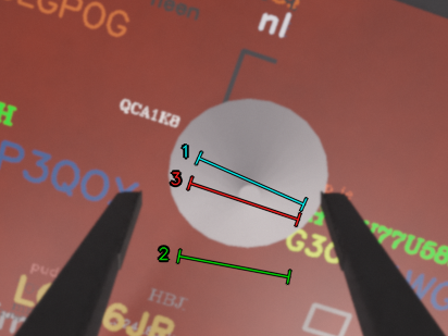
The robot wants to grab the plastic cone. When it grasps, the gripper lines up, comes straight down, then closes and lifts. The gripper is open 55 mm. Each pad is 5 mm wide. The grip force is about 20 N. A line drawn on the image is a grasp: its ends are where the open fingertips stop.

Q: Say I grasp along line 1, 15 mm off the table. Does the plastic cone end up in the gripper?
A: No
